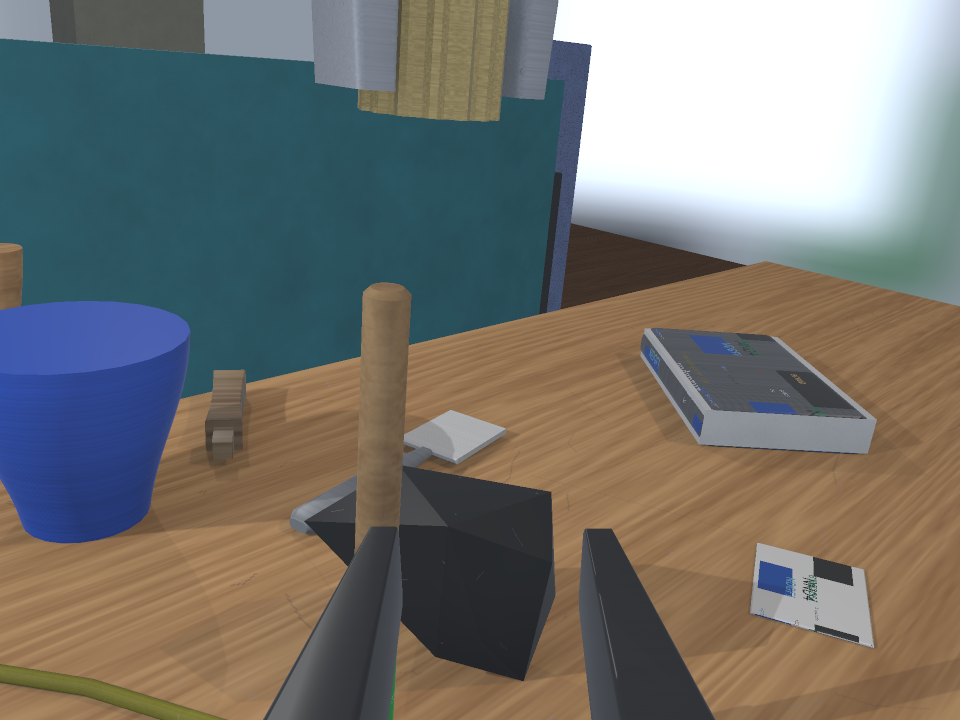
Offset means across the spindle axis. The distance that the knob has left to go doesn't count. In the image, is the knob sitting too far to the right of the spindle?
Yes
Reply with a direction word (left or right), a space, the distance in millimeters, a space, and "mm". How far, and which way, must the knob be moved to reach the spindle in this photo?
left 5.4 mm
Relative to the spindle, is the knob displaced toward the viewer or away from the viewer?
Away from the viewer
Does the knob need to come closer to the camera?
Yes.
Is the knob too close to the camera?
No.
